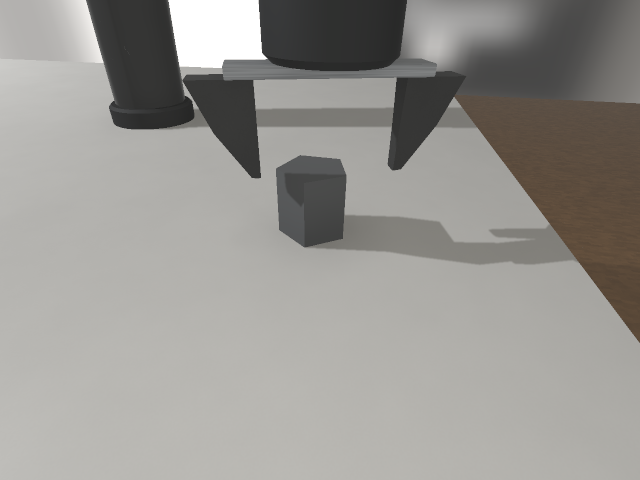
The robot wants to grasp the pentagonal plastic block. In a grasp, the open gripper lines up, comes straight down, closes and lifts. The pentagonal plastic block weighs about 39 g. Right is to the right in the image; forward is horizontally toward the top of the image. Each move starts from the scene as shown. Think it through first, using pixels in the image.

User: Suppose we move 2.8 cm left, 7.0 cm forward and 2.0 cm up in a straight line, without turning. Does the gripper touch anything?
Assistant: Path of the gripper's tip: (327, 171) to (286, 103)
Height above the table: 4.1 cm to 6.1 cm
Nothing is in the way.
Answer: No.

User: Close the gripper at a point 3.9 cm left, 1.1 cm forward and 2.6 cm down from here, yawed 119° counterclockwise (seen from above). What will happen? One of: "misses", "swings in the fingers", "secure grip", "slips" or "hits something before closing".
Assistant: Open fingertips: (234, 182) and (298, 226)
Their height above the table: 1.5 cm
Way in: a finger hits the pentagonal plastic block at (302, 182).
Answer: hits something before closing

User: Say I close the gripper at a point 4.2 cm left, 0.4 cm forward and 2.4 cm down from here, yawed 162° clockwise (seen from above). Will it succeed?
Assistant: Open fingertips: (194, 219) and (310, 193)
Their height above the table: 1.7 cm
Way in: a finger hits the pentagonal plastic block at (313, 159).
Answer: No.
